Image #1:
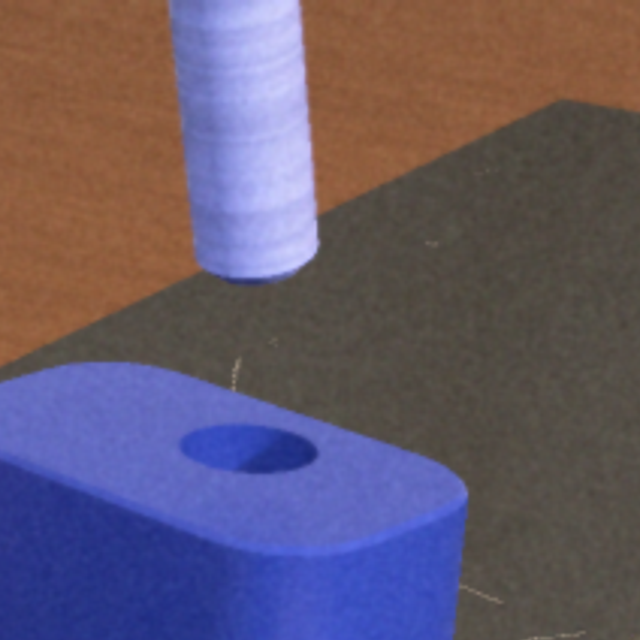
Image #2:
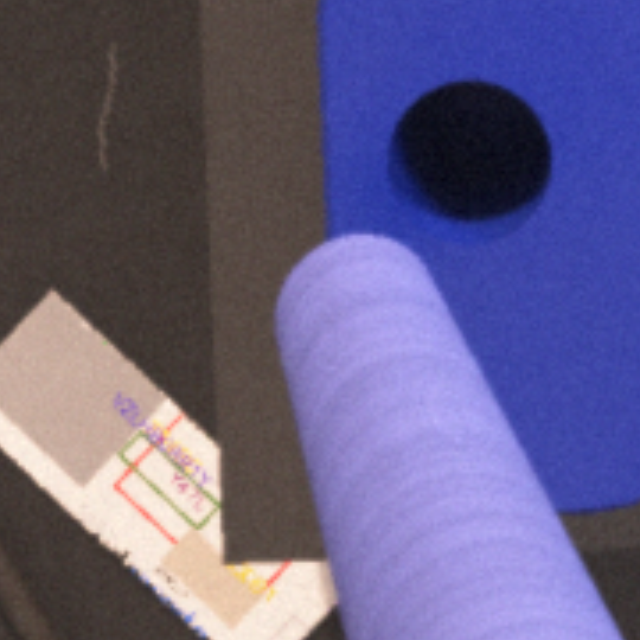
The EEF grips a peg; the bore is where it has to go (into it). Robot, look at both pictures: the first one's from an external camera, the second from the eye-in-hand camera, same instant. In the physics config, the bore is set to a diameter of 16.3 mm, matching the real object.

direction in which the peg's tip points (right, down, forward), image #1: [0.11, 0.81, 0.57]
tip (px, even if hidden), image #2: [355, 309]
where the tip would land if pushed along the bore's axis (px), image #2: [377, 250]
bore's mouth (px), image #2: [469, 162]
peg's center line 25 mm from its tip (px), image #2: [391, 407]
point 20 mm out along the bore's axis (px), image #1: [260, 282]

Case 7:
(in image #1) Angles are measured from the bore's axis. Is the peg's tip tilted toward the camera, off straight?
No.
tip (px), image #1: [257, 264]

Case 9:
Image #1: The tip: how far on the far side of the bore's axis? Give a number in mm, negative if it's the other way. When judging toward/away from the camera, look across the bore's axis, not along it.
13

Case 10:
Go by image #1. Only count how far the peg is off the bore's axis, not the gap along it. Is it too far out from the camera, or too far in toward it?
Too far out from the camera, 13 mm.

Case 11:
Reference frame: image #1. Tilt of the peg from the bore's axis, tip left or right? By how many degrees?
8.3° right

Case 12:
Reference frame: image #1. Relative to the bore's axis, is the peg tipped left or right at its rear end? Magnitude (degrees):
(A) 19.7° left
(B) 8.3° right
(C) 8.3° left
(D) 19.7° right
C
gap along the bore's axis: 18 mm
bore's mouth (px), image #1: [248, 448]
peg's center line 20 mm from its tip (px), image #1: [243, 106]
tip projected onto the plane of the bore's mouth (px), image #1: [247, 412]
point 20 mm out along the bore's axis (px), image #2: [455, 218]
